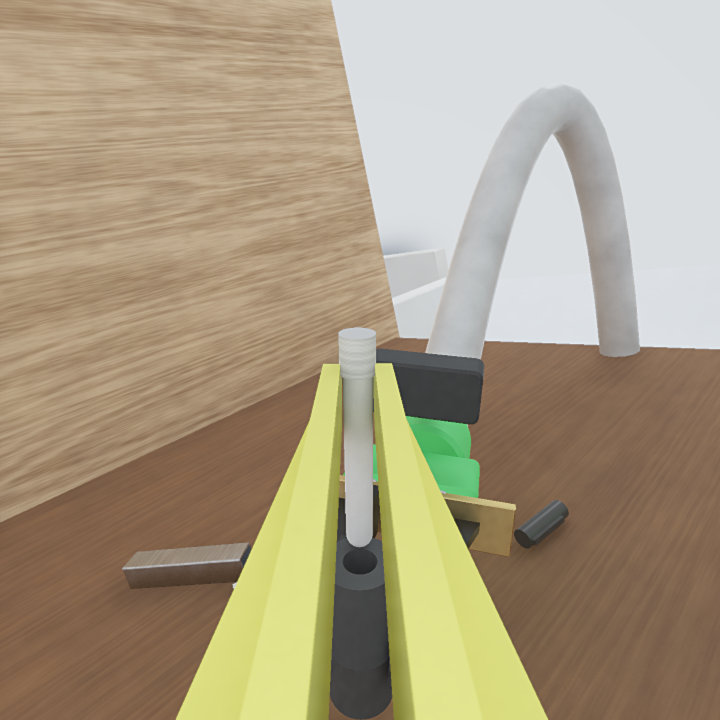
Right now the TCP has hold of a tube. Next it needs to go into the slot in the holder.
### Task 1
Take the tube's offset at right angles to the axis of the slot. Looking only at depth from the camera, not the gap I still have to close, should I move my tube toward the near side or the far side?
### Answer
Toward the near side.
